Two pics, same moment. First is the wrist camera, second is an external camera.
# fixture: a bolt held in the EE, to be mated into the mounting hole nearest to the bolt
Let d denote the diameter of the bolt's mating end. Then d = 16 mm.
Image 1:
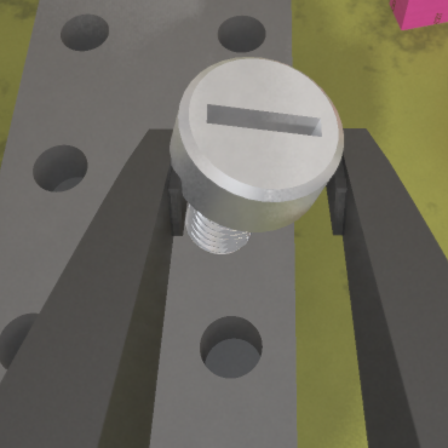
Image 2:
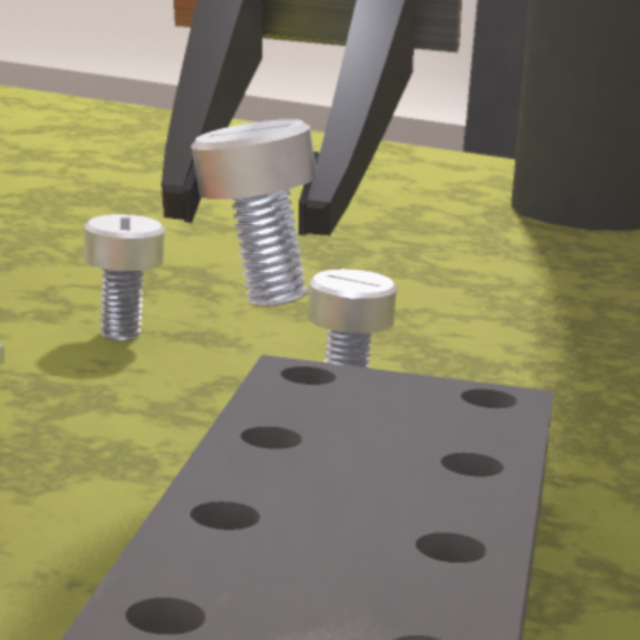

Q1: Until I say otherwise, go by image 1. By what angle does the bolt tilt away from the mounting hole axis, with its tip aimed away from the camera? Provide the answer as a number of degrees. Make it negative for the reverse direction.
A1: 2

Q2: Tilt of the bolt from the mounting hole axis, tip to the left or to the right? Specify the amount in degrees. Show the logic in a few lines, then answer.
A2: Tip at [218, 224]
30 mm back along its center line: [247, 160]
If it were straight, that would be at [210, 156]
The difference has a component of 35.9 px to the right
At about 5.19 px/mm, that's 35.9 / 5.19 = 6.9 mm
Its tail end leans asin(6.9 / 30) = 13° that way, so its tip points to the left
=> 13 degrees left

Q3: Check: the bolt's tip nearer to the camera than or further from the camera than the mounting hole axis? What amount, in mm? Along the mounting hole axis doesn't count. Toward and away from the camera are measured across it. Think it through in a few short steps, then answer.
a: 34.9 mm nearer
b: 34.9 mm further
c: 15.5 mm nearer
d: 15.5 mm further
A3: Image 1: tip at [218, 224], mounting hole at [231, 346]
Image 2: tip at [277, 298], mounting hole at [271, 437]
Let g be the gap along the axis, d the offset away from image 1's camera, and s the offset to the right in image 1
s ≈ 0.3 mm
In image 1 it looks 27.2 mm out along the axis: 0.28 g + 0.96 d = 27.2
In image 2 it looks 35.4 mm out along the axis: 0.93 g - 0.36 d + 0.01 s = 35.4
Solving: g = 44.1 mm, d = 15.5 mm
=> d
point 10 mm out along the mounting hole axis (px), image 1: [229, 335]
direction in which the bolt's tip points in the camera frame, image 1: [-0.23, 0.49, 0.84]
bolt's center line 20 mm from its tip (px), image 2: [265, 223]
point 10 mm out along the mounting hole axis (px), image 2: [273, 402]
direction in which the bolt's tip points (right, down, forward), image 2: [0.16, 0.97, 0.19]
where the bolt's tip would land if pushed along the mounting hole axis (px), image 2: [266, 458]
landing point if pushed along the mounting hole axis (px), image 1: [226, 292]

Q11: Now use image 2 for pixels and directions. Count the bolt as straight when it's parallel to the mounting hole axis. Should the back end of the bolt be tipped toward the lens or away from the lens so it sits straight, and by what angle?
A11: Toward the lens, 3°

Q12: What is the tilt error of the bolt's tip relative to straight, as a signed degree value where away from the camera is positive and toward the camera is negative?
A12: -3°
